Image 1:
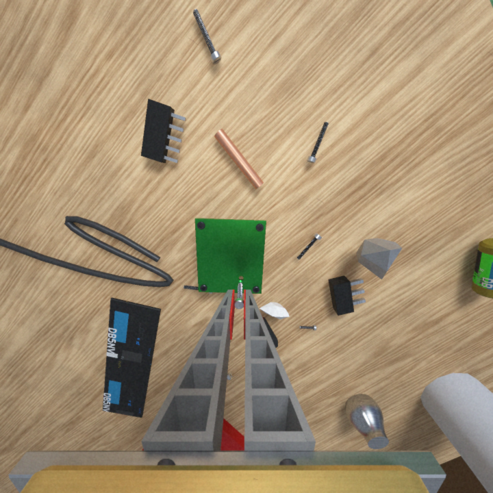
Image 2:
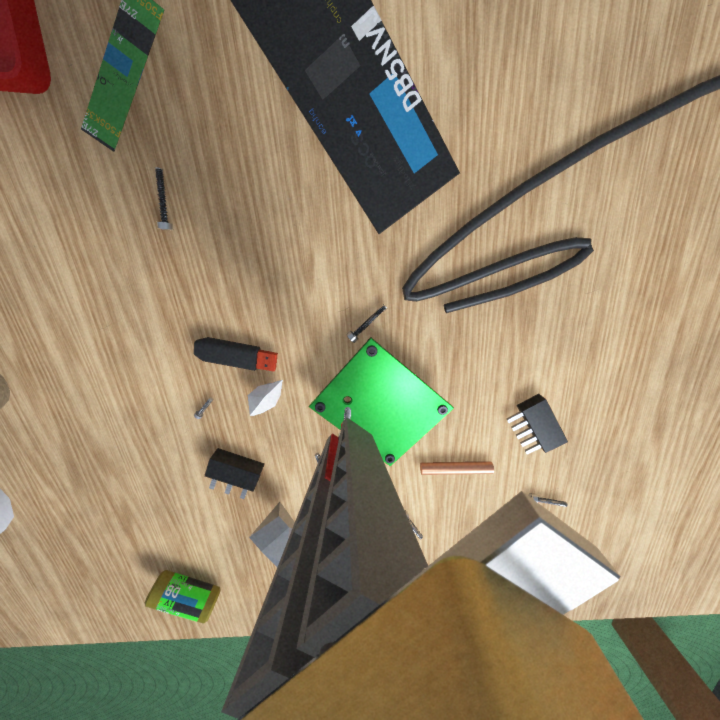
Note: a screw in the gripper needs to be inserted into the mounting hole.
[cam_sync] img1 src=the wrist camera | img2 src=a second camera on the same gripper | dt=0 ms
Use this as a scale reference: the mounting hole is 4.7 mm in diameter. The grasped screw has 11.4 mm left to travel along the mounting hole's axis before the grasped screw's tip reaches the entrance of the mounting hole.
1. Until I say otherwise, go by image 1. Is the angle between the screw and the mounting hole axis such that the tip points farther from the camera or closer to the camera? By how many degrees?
0°
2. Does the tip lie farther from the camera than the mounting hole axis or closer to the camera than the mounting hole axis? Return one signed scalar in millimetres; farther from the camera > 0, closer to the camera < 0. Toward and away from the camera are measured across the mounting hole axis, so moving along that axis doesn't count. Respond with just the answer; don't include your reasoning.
-0.6
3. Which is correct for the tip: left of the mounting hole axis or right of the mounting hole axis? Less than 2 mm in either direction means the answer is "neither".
neither
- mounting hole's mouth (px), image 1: [241, 278]
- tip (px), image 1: [240, 284]
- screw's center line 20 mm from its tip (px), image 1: [239, 297]
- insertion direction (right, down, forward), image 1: [0.00, -0.34, 0.94]
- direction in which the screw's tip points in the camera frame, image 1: [0.00, -0.34, 0.94]
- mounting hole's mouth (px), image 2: [347, 400]
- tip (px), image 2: [347, 409]
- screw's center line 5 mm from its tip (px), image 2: [347, 413]
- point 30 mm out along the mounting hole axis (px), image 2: [345, 426]
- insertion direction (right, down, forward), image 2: [0.00, -0.34, 0.94]
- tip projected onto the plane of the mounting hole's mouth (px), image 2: [348, 400]
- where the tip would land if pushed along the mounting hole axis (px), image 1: [240, 278]
